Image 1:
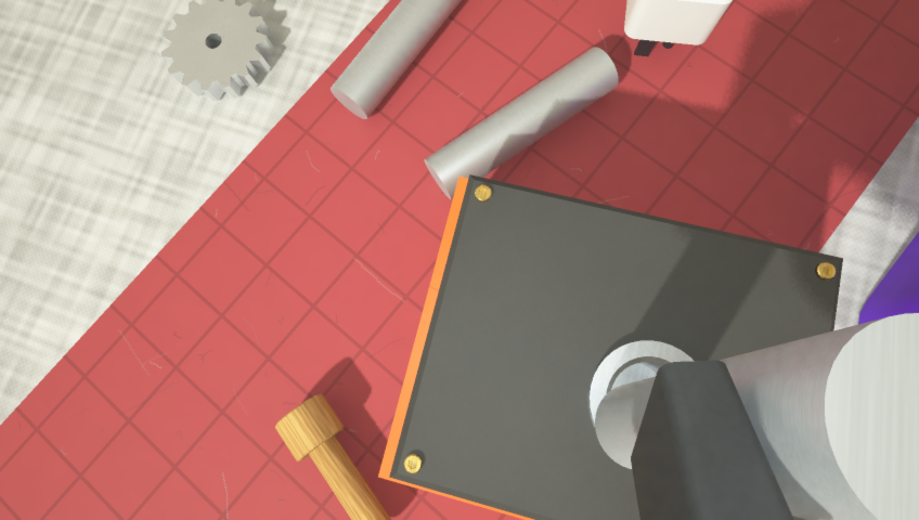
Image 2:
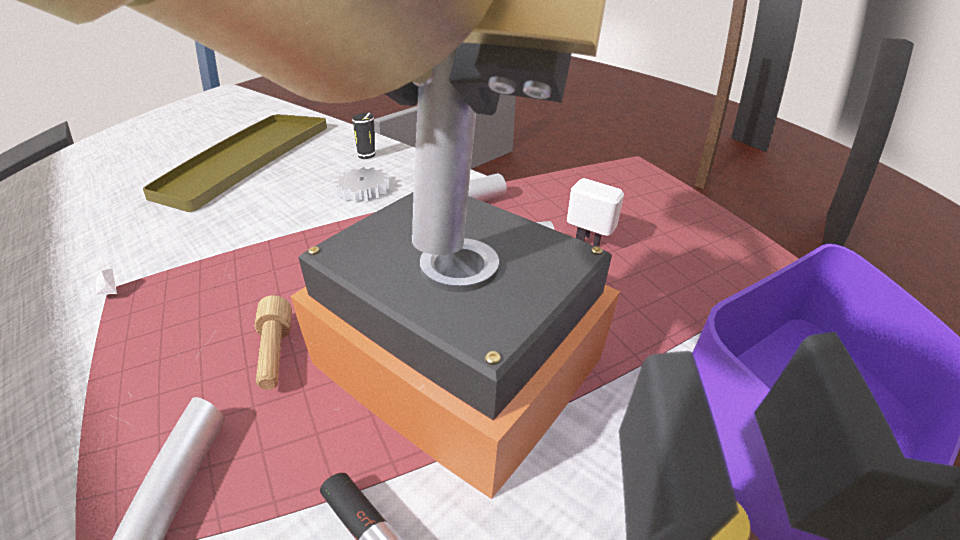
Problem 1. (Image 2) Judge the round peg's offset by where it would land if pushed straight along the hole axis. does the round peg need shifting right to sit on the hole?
yes

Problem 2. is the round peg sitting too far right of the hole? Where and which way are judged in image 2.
no

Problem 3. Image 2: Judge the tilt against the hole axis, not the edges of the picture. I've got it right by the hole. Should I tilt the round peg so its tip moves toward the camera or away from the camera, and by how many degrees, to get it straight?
Tip away from the camera, 5°

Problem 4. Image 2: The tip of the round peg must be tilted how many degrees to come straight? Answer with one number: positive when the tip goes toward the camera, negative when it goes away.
-5°

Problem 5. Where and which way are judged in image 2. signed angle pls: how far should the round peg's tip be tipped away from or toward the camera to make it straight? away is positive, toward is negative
+5°

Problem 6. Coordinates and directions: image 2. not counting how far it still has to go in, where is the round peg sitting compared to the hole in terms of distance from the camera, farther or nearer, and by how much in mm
nearer, 1.4 mm

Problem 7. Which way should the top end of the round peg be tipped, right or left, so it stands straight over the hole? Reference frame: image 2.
It should be tipped left.
